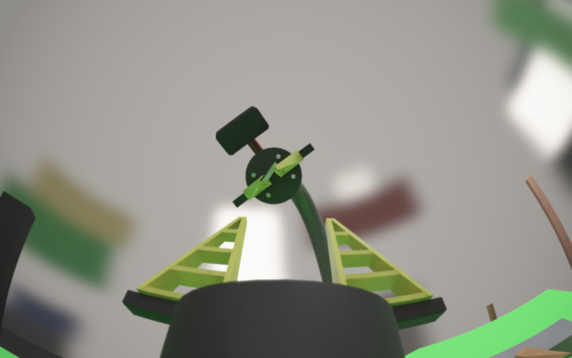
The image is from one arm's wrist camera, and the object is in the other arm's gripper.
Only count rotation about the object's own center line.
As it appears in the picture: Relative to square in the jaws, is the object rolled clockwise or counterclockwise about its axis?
Counterclockwise
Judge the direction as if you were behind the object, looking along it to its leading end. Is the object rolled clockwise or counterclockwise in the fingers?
Clockwise
